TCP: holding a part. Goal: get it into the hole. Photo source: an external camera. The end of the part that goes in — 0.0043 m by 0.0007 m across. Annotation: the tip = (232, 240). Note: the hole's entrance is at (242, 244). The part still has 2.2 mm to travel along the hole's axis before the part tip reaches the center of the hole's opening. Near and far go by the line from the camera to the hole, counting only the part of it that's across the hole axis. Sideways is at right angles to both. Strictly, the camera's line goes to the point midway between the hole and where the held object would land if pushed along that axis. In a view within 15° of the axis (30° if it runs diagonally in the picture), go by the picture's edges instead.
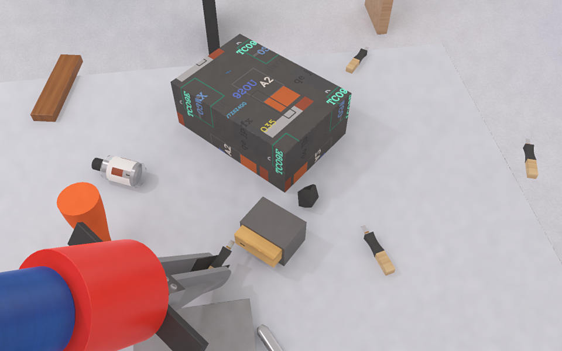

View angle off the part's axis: 63°
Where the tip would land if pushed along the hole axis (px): (234, 239)
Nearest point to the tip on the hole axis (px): (240, 246)
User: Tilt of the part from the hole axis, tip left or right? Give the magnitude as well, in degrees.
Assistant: Left, 8°
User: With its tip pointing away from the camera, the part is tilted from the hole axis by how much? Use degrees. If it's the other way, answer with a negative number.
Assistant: 6
